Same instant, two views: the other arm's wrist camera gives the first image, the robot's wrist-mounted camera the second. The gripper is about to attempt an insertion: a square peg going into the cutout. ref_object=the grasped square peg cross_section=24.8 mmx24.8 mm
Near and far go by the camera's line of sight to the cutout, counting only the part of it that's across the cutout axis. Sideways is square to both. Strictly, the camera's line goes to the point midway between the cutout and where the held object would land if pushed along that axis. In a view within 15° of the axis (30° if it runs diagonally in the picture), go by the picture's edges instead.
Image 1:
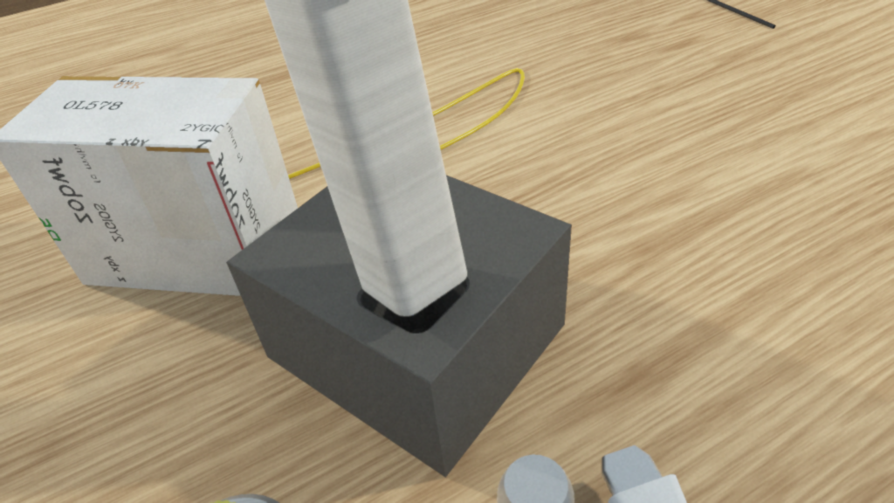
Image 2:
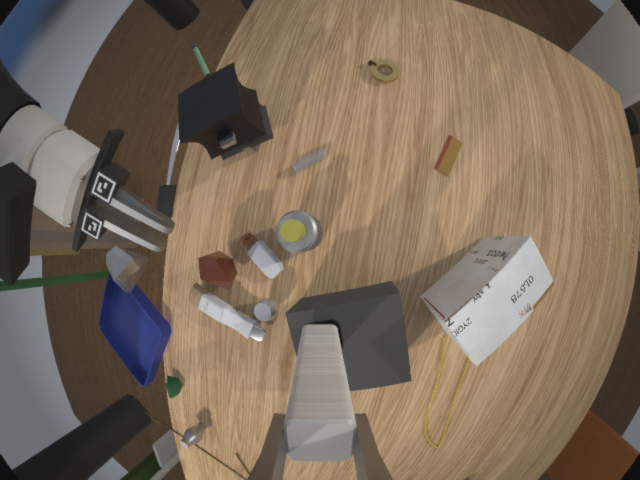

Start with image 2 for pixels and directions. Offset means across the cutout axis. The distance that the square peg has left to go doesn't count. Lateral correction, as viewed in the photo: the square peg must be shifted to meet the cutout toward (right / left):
Right
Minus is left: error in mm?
-1.9 mm
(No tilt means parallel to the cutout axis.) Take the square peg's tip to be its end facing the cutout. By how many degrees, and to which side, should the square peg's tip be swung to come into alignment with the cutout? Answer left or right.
9.7 degrees, right
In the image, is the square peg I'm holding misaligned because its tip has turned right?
No
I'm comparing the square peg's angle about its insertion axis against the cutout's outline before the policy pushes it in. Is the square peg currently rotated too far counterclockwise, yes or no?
No.
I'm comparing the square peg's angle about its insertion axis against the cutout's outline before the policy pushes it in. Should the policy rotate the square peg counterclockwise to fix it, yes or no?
Yes.
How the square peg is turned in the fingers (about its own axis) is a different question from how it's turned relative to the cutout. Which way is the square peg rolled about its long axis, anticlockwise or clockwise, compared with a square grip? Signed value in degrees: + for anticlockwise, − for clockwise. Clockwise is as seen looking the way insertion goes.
0.0
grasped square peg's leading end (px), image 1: (414, 282)
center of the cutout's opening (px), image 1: (413, 290)
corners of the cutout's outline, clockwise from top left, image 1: (353, 299), (407, 249), (473, 280), (419, 336)
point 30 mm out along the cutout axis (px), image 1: (400, 213)
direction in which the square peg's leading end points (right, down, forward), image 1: [0.19, 0.80, 0.56]
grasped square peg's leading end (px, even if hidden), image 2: (320, 339)
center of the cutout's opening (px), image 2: (323, 337)
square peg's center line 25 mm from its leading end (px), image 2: (320, 355)
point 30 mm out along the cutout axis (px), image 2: (315, 355)
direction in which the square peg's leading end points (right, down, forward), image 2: [0.00, 0.00, 1.00]
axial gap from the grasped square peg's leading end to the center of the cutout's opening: 4.9 mm
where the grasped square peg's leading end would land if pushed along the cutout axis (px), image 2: (321, 337)
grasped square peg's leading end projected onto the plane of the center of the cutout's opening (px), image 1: (416, 294)
